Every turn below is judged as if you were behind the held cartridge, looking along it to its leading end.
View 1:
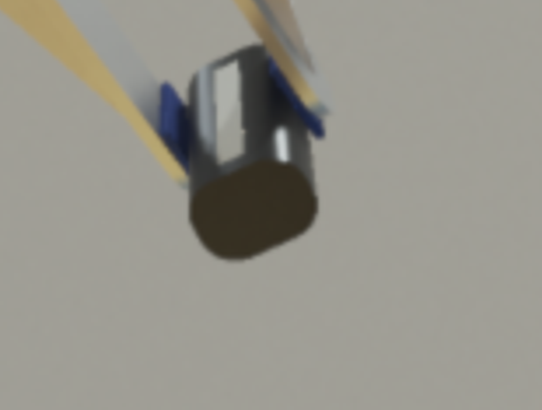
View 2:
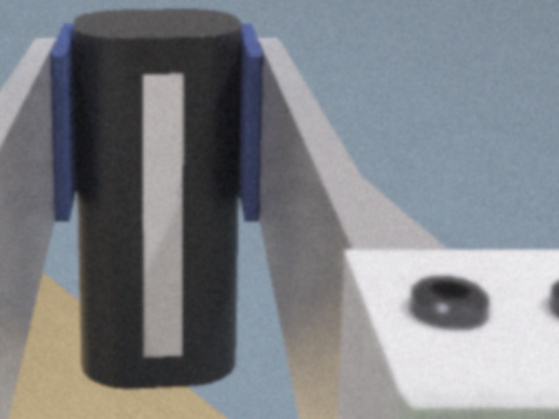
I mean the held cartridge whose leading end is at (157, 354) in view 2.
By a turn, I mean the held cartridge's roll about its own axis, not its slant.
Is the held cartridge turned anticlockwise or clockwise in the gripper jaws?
anticlockwise

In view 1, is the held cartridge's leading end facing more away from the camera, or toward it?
toward

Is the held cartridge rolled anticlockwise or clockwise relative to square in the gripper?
anticlockwise
